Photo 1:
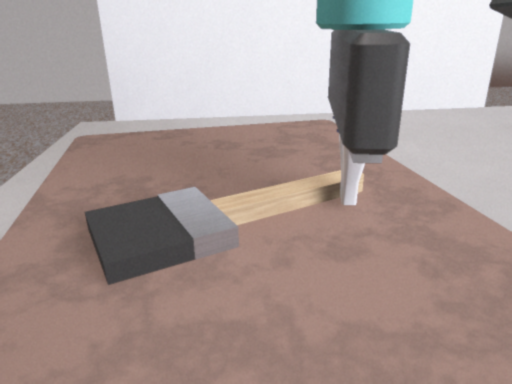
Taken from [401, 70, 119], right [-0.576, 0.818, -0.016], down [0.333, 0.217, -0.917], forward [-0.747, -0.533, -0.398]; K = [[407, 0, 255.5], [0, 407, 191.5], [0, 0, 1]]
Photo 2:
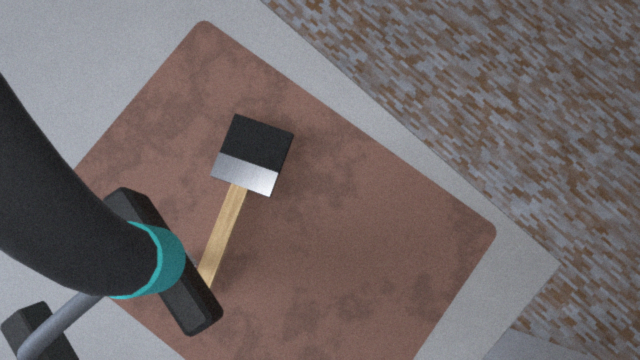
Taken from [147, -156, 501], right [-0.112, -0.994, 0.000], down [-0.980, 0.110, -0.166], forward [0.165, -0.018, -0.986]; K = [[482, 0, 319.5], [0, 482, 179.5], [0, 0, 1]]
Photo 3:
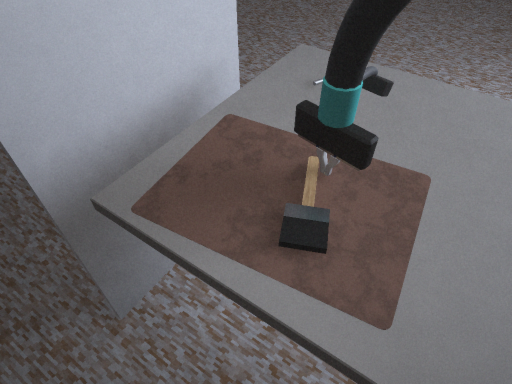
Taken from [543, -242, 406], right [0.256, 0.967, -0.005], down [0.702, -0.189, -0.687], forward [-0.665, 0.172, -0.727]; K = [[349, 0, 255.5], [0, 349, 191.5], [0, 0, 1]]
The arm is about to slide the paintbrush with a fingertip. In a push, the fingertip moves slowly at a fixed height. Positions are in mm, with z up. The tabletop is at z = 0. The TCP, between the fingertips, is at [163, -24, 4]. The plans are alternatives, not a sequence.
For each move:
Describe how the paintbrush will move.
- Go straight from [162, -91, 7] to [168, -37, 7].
It slides, and turns clockwise by about 15° (seen from above).
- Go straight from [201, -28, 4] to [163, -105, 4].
It slides, and turns counterclockwise by about 35° (seen from above).
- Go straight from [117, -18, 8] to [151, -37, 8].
It slides along with almost no turn.
